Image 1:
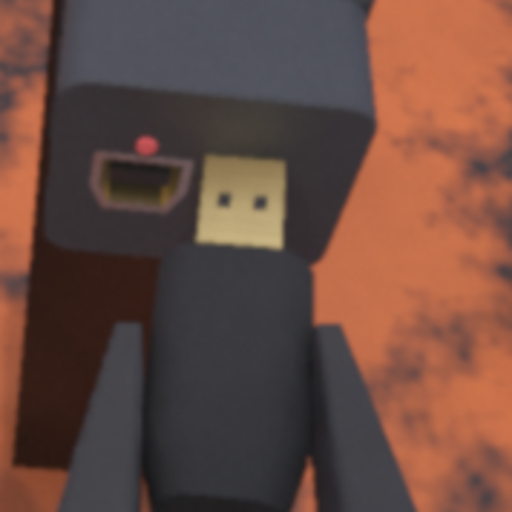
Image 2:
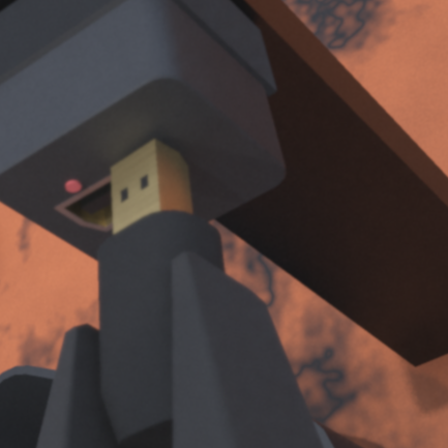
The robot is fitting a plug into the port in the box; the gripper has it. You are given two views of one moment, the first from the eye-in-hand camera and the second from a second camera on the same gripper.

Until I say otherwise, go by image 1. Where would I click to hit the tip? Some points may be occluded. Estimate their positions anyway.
[244, 179]
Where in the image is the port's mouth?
[139, 183]
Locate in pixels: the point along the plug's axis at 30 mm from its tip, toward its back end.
[223, 447]
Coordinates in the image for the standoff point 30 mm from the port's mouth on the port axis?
[126, 451]
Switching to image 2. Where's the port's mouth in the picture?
[104, 206]
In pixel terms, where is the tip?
[152, 163]
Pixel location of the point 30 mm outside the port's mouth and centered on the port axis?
[127, 413]
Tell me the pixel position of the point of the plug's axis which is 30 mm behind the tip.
[168, 381]
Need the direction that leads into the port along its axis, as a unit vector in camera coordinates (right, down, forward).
[-0.10, -0.74, 0.66]
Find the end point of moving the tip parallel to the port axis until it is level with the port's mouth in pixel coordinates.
[152, 160]
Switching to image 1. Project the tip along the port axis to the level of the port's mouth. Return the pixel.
[244, 175]
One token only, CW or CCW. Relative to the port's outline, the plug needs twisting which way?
CW
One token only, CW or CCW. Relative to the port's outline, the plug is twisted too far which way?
CCW
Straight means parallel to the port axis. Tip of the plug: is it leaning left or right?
Right.
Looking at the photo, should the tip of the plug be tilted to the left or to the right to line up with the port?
To the left.
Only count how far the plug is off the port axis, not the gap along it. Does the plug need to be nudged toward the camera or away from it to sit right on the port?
Away from it
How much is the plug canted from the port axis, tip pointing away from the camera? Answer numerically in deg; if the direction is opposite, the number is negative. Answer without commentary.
1
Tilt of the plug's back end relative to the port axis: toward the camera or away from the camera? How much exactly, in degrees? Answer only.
toward, 1°
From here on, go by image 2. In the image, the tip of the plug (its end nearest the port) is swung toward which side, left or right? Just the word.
right
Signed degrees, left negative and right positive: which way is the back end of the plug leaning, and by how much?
-4°
